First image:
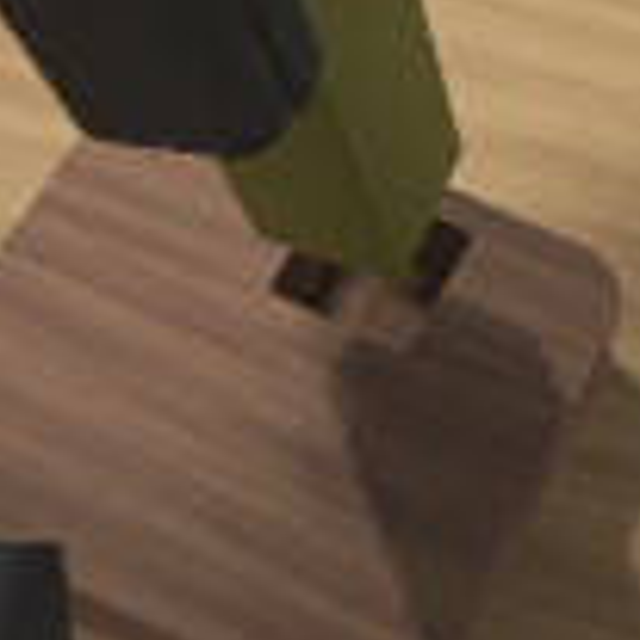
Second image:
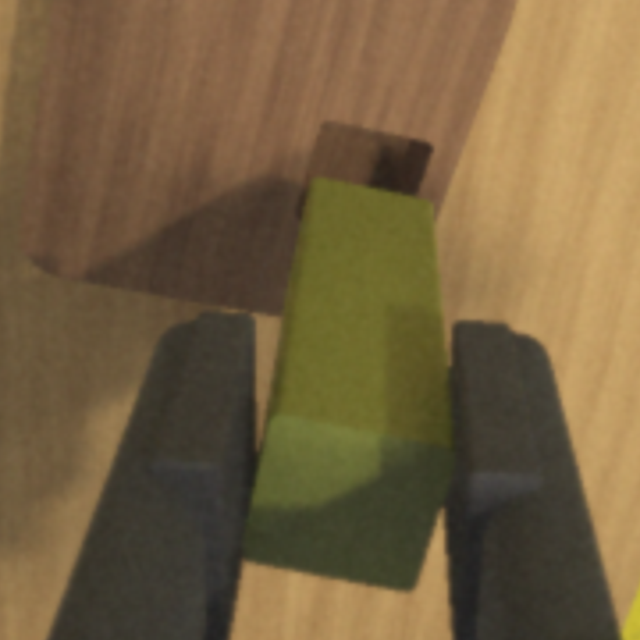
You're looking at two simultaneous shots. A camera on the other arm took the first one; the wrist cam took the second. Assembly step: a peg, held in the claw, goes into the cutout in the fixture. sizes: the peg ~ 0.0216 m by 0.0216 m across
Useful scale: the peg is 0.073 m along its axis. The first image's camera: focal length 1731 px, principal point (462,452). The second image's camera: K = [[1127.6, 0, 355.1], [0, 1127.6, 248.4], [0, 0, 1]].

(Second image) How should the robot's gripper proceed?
Tilt the peg's back end 5 degrees right and 9 degrees away from the camera, pivoting on its leading end. Roll it 3 degrees clockwise, as seen from its back end. Shift the peg 0.23 cm right and 0.12 cm away from the camera. Then slide it straight in.
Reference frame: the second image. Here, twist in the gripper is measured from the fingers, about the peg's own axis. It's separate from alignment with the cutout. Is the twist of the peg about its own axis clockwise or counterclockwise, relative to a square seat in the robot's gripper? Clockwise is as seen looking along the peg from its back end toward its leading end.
Clockwise
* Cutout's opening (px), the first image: (372,261)
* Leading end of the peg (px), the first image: (359,189)
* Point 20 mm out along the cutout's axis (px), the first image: (369,188)
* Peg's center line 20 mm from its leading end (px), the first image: (327,112)
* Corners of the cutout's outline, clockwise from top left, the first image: (340,172), (476,234), (405,355), (265,290)
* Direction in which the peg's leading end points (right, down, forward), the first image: [0.13, 0.32, 0.94]
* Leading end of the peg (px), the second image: (359,244)
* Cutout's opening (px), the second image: (363,181)
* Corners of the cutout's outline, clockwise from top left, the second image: (322,118), (436,143), (401,239), (292,218)
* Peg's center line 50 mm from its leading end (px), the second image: (351,400)
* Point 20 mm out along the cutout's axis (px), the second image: (372,237)
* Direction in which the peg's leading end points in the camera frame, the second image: [0.03, -0.42, 0.91]
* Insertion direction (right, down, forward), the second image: [-0.07, -0.55, 0.83]
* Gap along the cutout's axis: 2.34 cm
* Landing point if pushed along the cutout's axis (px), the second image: (350,178)
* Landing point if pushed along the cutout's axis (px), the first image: (362,275)
